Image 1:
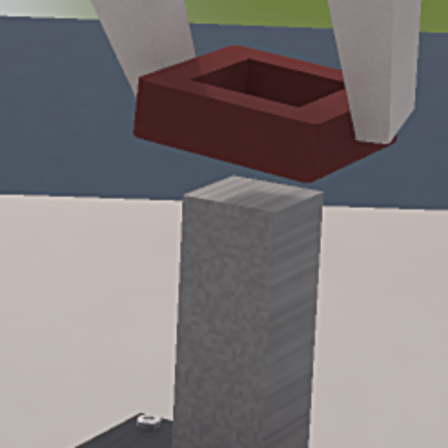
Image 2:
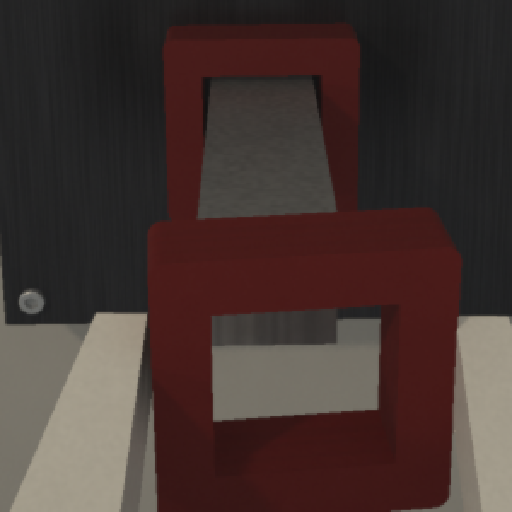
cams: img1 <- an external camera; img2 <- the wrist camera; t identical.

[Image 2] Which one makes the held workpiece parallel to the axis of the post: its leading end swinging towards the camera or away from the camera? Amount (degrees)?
away, 2°
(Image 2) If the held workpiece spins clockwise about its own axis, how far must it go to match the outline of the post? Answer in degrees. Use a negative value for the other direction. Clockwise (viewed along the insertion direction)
0
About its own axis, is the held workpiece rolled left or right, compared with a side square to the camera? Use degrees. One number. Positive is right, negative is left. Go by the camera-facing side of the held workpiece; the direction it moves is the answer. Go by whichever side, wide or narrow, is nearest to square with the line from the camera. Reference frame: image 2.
11
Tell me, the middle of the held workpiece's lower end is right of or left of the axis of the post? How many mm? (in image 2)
right, 2.8 mm
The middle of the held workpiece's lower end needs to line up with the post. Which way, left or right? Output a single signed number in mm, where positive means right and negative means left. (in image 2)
-2.8
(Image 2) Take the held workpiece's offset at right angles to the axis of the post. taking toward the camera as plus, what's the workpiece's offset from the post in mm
-2.2 mm
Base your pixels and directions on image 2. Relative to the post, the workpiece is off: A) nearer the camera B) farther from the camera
B
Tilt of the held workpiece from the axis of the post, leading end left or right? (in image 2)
left
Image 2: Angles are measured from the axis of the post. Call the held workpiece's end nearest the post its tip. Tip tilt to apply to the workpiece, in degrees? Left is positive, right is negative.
-5°
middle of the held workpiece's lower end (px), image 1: (266, 139)
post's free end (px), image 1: (253, 193)
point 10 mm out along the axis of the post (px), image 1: (256, 135)
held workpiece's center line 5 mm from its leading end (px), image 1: (269, 110)
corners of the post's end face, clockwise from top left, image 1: (182, 195), (233, 175), (323, 191), (275, 212)
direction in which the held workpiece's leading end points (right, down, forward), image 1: [-0.10, 0.95, 0.28]
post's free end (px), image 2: (268, 283)
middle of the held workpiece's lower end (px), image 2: (294, 341)
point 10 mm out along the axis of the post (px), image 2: (269, 325)
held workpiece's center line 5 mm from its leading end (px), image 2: (300, 366)
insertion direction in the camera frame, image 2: [-0.02, -0.26, 0.97]
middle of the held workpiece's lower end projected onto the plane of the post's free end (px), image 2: (291, 297)
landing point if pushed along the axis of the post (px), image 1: (263, 198)
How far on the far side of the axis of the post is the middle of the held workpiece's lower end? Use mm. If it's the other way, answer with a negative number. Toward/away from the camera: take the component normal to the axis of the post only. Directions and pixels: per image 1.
-3.2
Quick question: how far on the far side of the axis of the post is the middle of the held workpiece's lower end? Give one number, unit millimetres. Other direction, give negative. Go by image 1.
-3.2
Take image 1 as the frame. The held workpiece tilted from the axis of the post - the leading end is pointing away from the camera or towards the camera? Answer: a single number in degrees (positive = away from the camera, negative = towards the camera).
4
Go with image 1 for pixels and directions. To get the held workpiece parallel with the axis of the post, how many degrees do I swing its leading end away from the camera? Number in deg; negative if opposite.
-4
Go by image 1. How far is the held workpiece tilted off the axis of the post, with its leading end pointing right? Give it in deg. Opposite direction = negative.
-4
